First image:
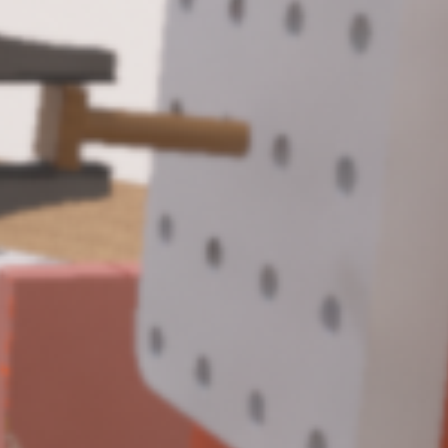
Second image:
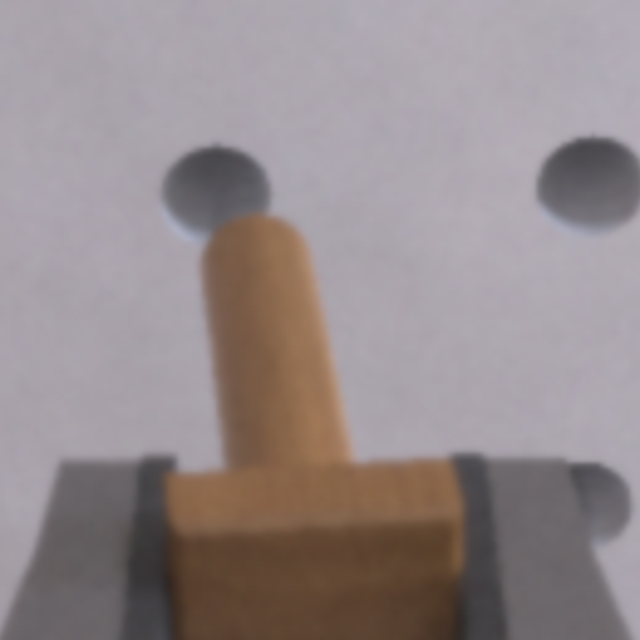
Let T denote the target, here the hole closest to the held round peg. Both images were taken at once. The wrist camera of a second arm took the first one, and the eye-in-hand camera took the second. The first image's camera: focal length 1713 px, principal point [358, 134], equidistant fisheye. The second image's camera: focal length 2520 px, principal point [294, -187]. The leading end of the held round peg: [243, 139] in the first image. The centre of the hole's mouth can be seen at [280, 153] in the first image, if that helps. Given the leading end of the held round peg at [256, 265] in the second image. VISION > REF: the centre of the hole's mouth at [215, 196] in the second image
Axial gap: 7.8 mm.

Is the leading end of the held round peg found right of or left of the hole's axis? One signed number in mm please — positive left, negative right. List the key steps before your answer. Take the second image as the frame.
Leading end at [256, 265], hole at [215, 196]
Gap along the axis ≈ 7.8 mm
Pushed straight in, it lands at [252, 202]
Its miss has a component of 36.3 px right
Scale that way ≈ 16.27 px/mm
Offset = 36.3 / 16.27 = 2.2 mm
=> -2.2
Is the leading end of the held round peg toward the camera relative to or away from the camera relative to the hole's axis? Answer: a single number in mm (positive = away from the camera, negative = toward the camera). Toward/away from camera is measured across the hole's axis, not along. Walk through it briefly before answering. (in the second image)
The second image: leading end at [256, 265], hole at [215, 196]
The first image: leading end at [243, 139], hole at [280, 153]
Let g be the gap along the axis, d the offset away from the second image's camera, and s the offset to the right in the second image
s ≈ 2.2 mm
In the second image it looks 4.1 mm out along the axis: 0.46 g + 0.89 d - 0.01 s = 4.1
In the first image it looks 6.5 mm out along the axis: 0.89 g - 0.46 d - 0.06 s = 6.5
Solving: g = 7.8 mm, d = 0.6 mm
=> 0.6
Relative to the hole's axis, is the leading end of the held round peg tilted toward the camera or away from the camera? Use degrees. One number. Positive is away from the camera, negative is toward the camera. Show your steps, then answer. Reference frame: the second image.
If it were straight, the held round peg would be seen about 29° from end-on
It's seen about 29° from end-on
Its rear end leans 29 - 29 = 0°
=> 0
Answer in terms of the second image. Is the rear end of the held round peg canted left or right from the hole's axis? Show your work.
Leading end at [256, 265]
30 mm back along its center line: [306, 569]
If it were straight, that would be at [273, 579]
The difference has a component of 33.3 px right
At about 21.11 px/mm, that's 33.3 / 21.11 = 1.6 mm
Its rear end leans asin(1.6 / 30) = 3° that way, so its leading end points left
=> right
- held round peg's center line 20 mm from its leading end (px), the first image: [135, 129]
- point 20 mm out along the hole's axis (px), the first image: [175, 150]
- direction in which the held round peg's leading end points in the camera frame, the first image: [0.87, 0.08, 0.49]
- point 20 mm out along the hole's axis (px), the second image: [220, 371]
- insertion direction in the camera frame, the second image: [-0.04, -0.33, 0.94]
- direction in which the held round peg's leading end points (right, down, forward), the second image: [-0.09, -0.31, 0.95]
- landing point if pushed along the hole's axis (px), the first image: [283, 140]
